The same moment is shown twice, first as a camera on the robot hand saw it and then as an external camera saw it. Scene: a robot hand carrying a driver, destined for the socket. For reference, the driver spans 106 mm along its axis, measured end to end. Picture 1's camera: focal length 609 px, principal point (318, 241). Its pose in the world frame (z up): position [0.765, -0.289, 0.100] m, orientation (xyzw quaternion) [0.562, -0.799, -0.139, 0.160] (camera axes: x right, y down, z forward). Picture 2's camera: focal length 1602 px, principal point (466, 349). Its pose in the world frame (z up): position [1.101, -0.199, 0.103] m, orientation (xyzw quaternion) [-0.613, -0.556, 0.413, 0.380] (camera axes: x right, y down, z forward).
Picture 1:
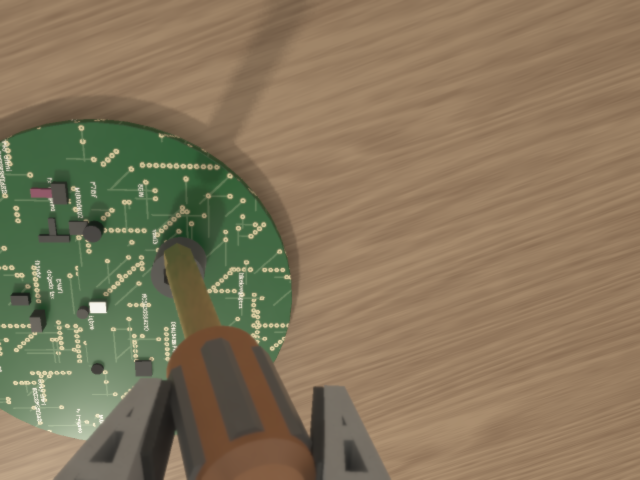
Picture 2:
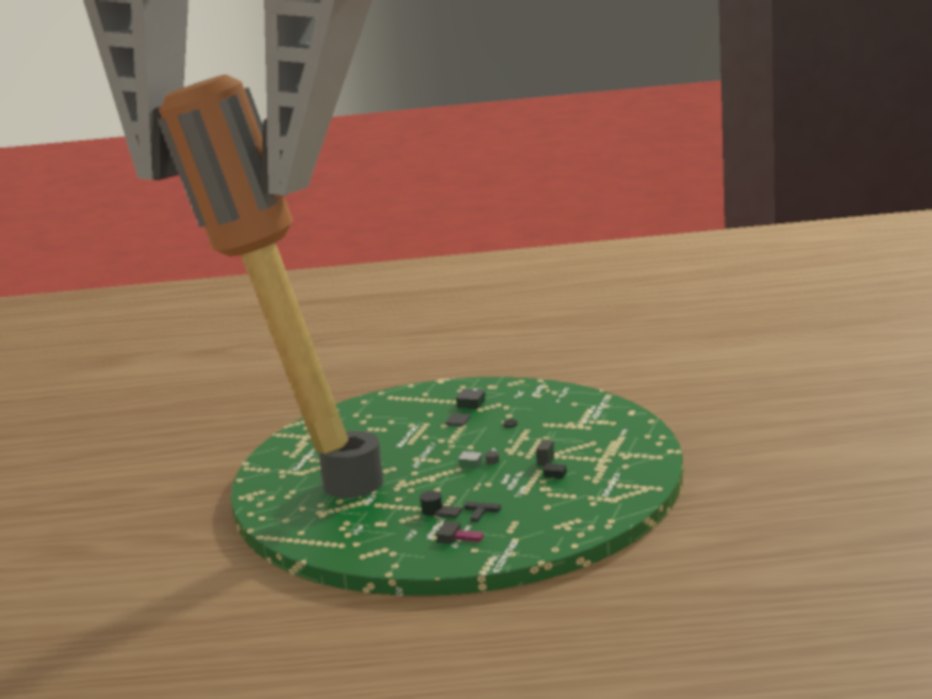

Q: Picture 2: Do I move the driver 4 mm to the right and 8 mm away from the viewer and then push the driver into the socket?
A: Not yet. Tilt the driver's tail end 13° to the right and 7° toward the viewer, pivoting on its tip. Then make that move, and push it straight in.
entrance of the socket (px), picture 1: (177, 276)
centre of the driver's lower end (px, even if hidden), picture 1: (177, 255)
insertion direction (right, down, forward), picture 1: [-0.10, -0.40, 0.91]
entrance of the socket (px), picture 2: (348, 443)
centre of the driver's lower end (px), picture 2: (332, 447)
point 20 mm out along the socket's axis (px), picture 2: (340, 379)
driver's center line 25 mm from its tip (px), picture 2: (302, 366)
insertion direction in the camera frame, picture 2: [0.08, 0.93, 0.37]
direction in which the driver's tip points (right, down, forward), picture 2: [0.31, 0.91, 0.27]
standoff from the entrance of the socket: 3 mm
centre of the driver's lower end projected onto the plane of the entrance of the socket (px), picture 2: (333, 457)
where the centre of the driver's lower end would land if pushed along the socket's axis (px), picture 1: (178, 252)
